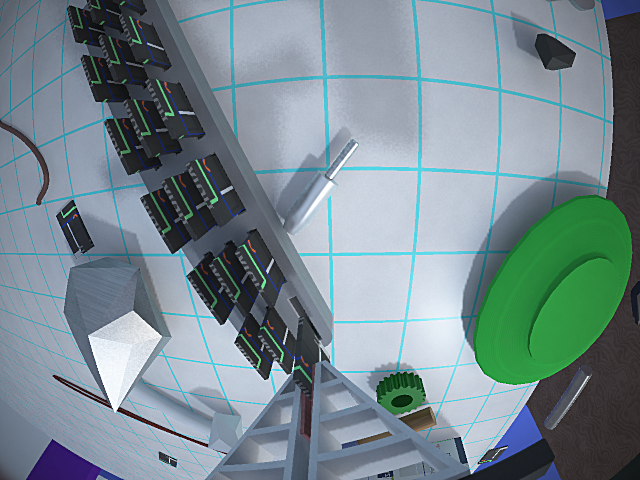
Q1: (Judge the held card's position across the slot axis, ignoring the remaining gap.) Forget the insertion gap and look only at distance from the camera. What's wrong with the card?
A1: Too close to the camera.

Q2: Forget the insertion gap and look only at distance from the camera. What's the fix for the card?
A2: Move it away from the camera.

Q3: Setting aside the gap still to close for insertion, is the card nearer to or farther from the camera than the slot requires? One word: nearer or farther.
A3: nearer

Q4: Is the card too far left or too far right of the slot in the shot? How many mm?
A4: Right, 5.2 mm

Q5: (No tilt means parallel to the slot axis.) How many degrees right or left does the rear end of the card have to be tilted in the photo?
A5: 4° left.
